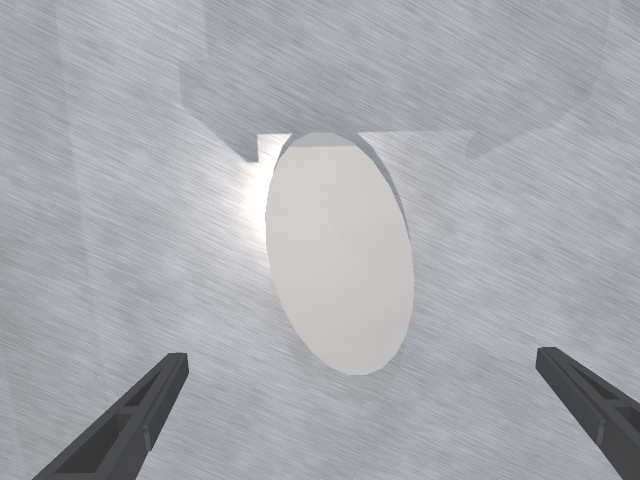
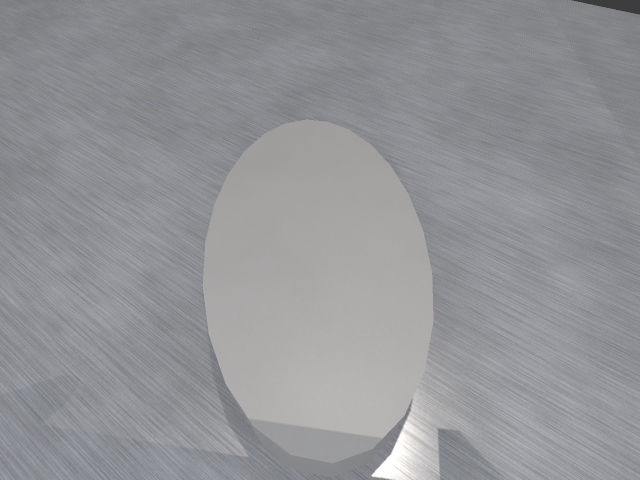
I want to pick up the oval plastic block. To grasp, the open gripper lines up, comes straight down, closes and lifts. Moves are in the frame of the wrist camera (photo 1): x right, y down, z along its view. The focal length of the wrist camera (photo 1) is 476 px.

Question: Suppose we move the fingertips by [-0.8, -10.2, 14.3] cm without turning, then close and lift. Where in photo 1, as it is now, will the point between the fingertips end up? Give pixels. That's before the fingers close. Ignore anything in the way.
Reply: [327, 127]

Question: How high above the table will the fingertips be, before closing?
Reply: 0.6 cm

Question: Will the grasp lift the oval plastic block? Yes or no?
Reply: No
